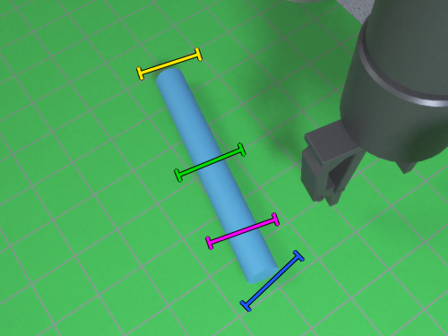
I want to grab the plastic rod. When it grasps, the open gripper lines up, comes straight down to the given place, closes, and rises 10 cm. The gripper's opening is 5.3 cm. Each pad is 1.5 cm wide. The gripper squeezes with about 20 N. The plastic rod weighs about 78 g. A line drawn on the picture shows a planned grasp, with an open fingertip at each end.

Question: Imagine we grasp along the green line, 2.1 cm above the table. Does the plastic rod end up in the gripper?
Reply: No.
